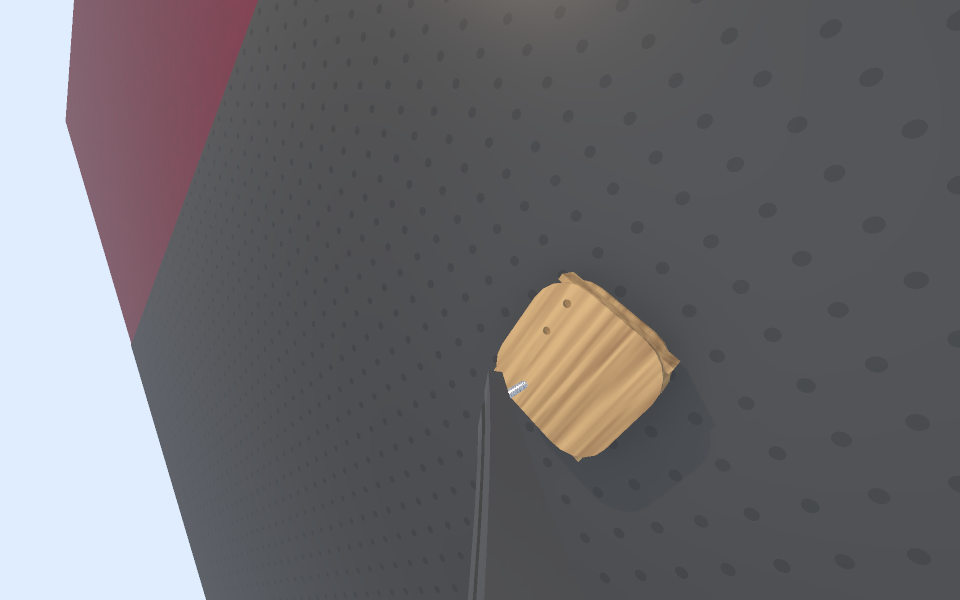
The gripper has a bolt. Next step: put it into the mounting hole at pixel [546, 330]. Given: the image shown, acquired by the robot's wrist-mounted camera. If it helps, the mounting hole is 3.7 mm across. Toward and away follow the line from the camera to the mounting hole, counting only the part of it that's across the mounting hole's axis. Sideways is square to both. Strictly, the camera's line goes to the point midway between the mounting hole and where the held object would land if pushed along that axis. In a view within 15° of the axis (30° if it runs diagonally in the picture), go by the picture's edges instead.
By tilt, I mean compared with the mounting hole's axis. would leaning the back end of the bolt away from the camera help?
yes
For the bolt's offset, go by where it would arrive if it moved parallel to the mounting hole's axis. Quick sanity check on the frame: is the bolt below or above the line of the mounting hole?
Below
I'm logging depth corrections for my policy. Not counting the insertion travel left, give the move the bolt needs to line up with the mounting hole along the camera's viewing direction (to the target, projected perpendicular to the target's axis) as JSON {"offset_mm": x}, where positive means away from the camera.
{"offset_mm": 3}
